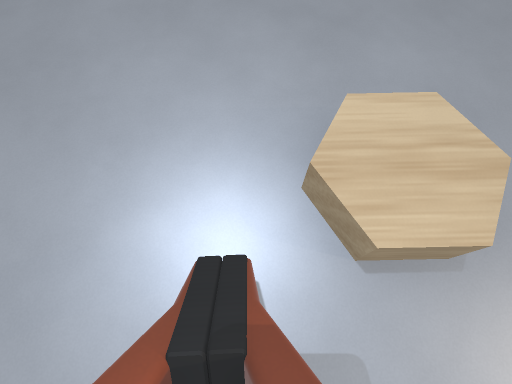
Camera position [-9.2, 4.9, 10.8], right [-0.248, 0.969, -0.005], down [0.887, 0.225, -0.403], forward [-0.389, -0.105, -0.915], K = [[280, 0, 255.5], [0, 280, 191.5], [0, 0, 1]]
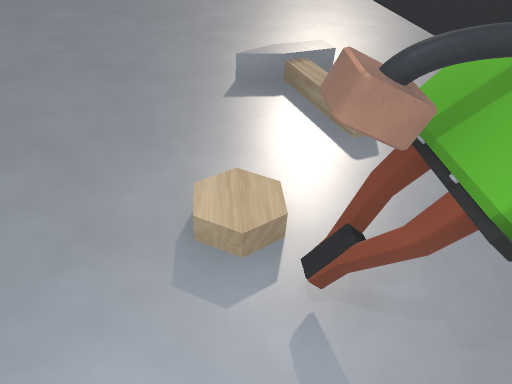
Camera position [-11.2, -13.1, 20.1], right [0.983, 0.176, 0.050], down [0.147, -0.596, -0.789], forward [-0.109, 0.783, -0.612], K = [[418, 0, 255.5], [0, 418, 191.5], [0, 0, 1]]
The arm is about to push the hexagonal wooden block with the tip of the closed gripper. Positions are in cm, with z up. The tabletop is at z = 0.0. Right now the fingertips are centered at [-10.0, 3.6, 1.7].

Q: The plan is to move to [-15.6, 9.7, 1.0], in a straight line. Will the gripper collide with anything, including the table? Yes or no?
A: Yes

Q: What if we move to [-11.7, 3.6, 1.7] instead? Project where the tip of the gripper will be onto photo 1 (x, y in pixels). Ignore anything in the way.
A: [239, 225]

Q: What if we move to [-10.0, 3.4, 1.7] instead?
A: [219, 275]
